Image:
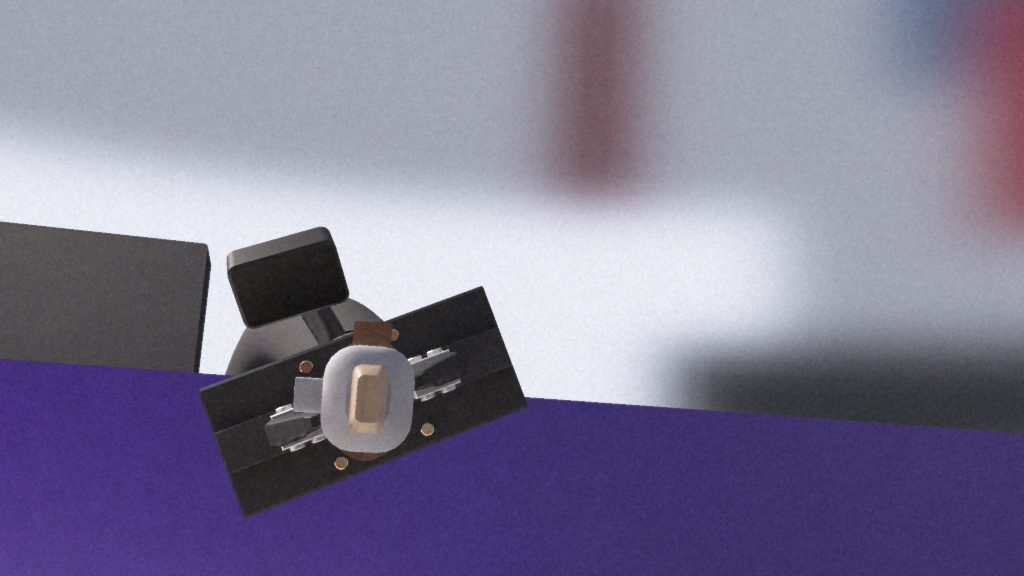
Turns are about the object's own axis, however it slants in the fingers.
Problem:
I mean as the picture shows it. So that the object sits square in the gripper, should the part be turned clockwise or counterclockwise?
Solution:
Counterclockwise
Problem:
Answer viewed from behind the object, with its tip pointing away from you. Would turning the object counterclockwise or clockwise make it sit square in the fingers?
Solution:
Clockwise
